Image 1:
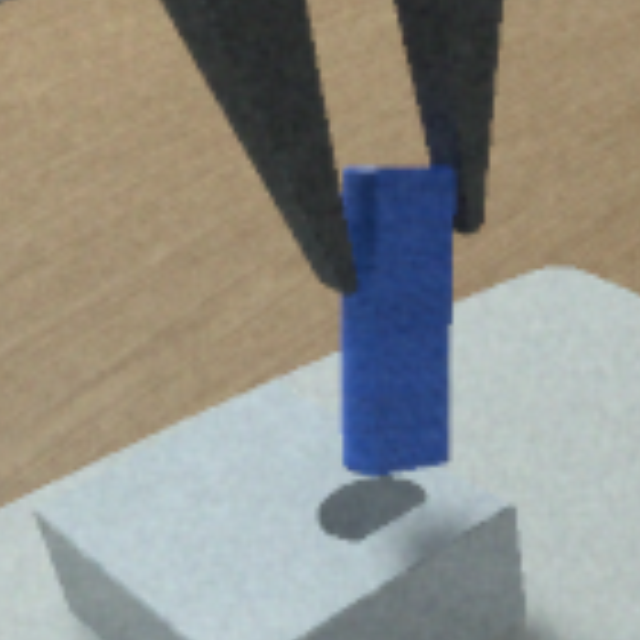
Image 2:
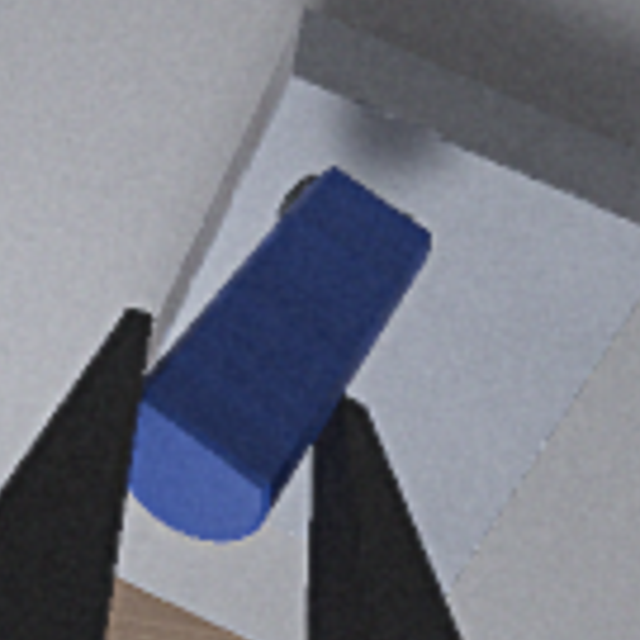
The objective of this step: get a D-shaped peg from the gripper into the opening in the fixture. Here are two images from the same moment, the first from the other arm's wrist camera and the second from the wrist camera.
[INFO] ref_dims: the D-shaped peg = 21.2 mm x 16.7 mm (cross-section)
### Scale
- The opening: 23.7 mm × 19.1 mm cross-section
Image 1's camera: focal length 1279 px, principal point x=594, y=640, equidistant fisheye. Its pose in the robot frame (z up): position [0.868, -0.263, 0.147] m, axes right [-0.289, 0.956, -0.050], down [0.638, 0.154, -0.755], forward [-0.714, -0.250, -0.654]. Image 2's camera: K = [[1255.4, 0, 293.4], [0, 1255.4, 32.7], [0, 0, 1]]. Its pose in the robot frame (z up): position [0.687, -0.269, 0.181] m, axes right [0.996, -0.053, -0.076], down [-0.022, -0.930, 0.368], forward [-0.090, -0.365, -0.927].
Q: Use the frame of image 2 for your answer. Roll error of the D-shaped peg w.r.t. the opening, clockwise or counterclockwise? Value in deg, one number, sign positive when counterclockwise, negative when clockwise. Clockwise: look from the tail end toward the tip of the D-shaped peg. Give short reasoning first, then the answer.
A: Across its tip, its midline runs from x=315, y=186 to x=420, y=260
Matched to the opening, that would run from x=314, y=189 to x=421, y=257
So it's rolled about 4° clockwise
So: -4

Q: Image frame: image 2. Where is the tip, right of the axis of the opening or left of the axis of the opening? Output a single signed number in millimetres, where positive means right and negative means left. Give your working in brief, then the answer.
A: Tip at x=367, y=223, opening at x=345, y=229
Gap along the axis ≈ 14.6 mm
Pushed straight in, it lands at x=369, y=178
Its miss has a component of 20.6 px right
Scale that way ≈ 6.03 px/mm
Offset = 20.6 / 6.03 = 3.4 mm
So: 3.4

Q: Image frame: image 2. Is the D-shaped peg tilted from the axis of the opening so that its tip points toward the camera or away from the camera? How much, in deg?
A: toward, 2°

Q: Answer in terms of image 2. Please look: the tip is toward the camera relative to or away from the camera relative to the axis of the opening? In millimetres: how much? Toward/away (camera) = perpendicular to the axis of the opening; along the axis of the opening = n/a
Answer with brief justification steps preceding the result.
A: Image 2: tip at x=367, y=223, opening at x=345, y=229
Image 1: tip at x=395, y=465, opening at x=372, y=507
Let g be the gap along the axis, d the offset away from image 2's camera, and s the offset to the right in image 2
s ≈ 3.4 mm
In image 2 it looks -1.2 mm out along the axis: 0.51 g + 0.86 d - 0.01 s = -1.2
In image 1 it looks 7.4 mm out along the axis: 0.83 g + 0.32 d - 0.45 s = 7.4
Solving: g = 14.6 mm, d = -10.0 mm
So: toward, 10.0 mm

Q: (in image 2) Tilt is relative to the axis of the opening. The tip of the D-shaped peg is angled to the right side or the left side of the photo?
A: It is angled to the right side.
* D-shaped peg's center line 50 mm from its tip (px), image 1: x=397, y=210
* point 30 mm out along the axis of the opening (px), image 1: x=349, y=382
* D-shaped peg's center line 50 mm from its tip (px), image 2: x=217, y=427
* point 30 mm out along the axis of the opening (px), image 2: x=338, y=335
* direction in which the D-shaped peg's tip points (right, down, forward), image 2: [0.41, -0.36, 0.84]
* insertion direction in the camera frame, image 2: [0.08, -0.37, 0.93]
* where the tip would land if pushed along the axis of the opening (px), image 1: x=406, y=525

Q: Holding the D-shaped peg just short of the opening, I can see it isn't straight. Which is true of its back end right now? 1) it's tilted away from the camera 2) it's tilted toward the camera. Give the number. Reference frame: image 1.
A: 1

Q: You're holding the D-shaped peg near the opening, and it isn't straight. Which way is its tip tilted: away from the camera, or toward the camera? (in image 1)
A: toward
